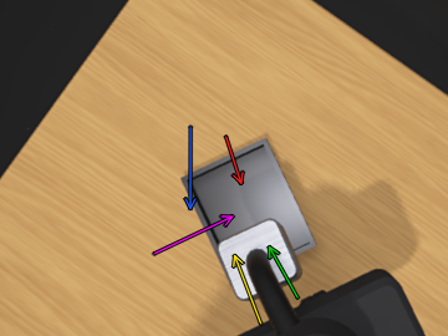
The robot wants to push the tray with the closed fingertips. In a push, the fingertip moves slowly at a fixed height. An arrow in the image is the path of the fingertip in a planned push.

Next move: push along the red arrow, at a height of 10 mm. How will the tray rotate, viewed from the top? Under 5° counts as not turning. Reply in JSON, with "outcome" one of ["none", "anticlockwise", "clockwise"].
{"outcome": "none"}
